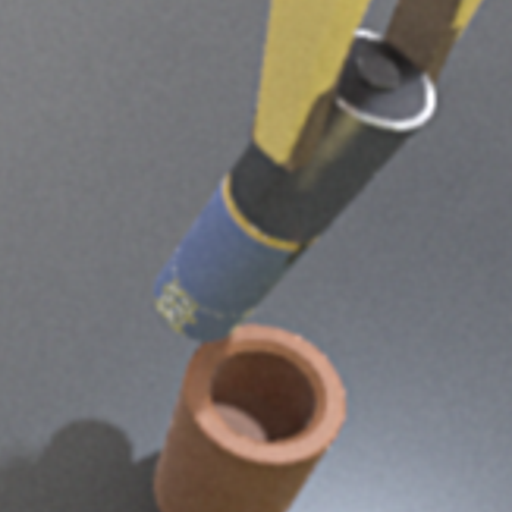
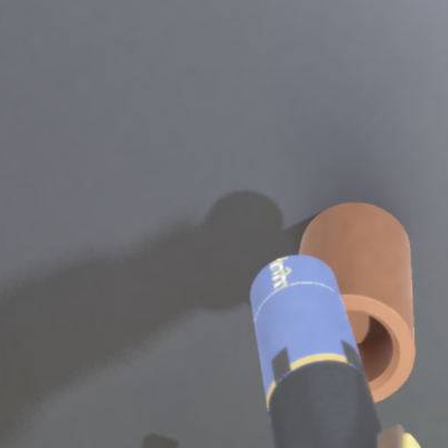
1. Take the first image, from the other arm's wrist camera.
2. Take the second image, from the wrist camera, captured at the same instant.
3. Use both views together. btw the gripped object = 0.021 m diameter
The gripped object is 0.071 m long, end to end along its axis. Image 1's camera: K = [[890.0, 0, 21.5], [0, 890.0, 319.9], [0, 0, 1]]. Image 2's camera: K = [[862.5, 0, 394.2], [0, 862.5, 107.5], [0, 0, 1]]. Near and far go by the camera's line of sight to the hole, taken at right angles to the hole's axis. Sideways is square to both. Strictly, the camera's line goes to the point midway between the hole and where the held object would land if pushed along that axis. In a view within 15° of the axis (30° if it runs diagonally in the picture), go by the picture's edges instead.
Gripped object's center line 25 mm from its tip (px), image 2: (309, 358)
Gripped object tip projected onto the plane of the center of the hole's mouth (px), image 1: (194, 311)
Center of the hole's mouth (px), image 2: (348, 353)
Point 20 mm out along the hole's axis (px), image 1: (287, 338)
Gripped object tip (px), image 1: (197, 301)
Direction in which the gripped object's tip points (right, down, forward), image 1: [-0.24, 0.49, 0.84]

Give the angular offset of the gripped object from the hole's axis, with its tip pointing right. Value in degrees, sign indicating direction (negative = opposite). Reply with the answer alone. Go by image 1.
-14

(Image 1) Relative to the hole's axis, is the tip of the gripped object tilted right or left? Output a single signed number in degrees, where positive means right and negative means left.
-14
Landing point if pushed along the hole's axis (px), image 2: (295, 282)
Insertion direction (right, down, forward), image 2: [-0.01, -0.34, 0.94]
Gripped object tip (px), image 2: (293, 290)

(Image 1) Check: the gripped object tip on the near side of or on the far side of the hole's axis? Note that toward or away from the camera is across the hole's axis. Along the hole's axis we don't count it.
Far side
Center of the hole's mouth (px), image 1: (264, 390)

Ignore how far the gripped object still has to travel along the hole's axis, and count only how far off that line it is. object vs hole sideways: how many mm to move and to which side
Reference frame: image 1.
19.9 mm, right

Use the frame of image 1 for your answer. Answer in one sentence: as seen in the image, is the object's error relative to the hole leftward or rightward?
Its error is leftward.

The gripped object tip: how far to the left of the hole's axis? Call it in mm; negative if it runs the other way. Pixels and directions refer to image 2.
15.3
